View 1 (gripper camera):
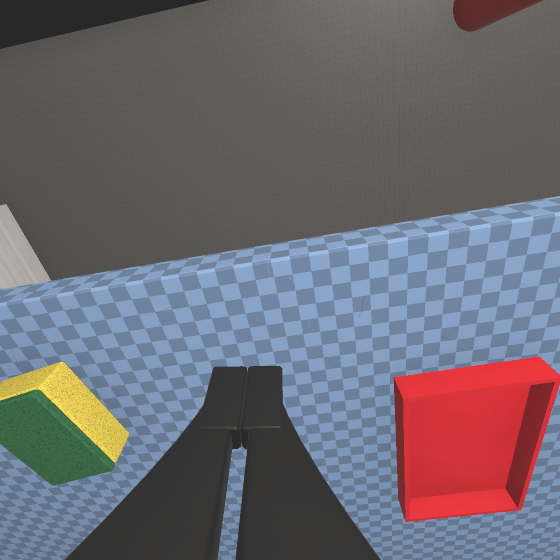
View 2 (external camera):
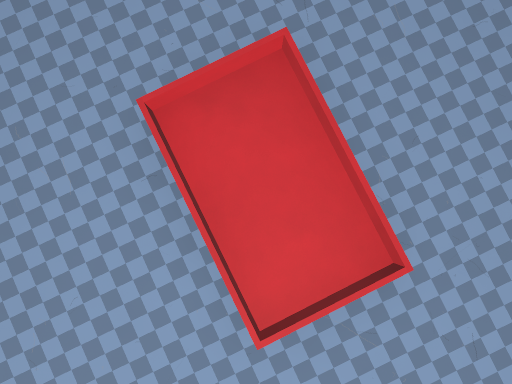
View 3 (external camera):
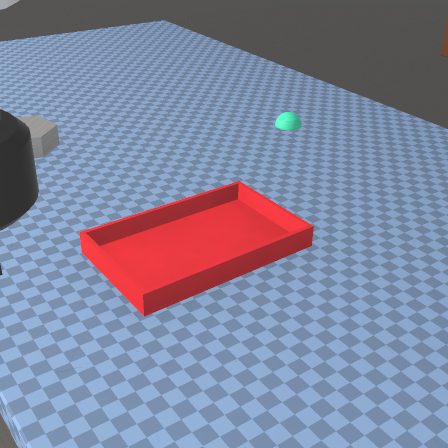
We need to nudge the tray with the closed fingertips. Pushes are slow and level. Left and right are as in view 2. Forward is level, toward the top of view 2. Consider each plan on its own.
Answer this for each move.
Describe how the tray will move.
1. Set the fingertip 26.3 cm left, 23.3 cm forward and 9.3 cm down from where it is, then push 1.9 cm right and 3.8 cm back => It slides along with almost no turn.
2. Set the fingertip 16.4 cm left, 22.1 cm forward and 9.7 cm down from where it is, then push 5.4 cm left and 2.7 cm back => It slides, and turns counterclockwise by about 20° (seen from above).
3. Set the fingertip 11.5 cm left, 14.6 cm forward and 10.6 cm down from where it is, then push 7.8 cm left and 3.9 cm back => It slides, and turns clockwise by about 25° (seen from above).
